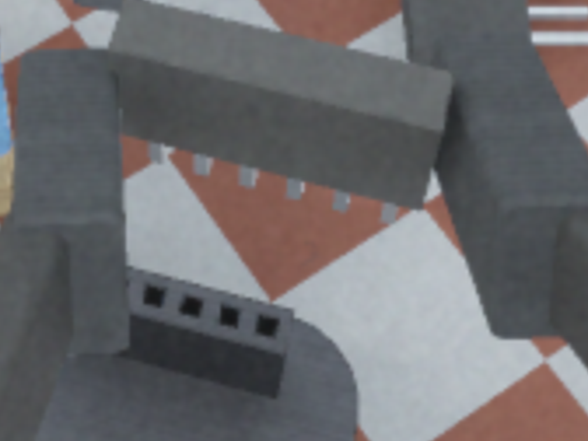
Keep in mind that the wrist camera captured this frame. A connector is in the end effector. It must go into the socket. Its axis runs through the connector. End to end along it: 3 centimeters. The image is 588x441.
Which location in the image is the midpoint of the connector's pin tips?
(271, 186)
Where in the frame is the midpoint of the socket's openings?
(172, 300)
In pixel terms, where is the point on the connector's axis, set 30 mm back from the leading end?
(278, 61)
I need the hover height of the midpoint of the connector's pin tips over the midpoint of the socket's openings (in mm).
44 mm
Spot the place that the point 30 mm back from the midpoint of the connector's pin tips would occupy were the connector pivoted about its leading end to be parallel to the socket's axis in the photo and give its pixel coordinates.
(288, 57)
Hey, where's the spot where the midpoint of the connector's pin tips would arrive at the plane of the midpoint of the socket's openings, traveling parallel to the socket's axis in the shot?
(253, 321)
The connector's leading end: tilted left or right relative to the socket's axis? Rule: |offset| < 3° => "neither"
neither
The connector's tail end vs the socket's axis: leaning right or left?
left
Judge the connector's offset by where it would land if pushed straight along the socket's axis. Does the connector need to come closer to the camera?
No.
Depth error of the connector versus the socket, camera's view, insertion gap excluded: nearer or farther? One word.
nearer
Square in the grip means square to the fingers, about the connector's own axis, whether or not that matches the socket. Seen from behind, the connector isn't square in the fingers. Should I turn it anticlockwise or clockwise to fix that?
anticlockwise
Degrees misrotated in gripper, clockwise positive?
+19°
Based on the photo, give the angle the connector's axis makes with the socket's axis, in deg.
2°
